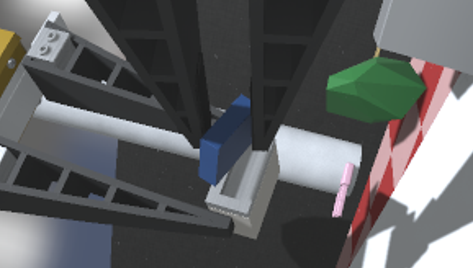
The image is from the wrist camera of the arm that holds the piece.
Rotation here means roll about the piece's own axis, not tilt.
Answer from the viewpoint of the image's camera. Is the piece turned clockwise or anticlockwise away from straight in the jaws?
clockwise
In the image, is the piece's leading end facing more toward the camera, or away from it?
away
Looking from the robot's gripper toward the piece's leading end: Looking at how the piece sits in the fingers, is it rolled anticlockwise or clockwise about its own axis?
clockwise
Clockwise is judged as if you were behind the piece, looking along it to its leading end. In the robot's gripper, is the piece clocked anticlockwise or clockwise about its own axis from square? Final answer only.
clockwise
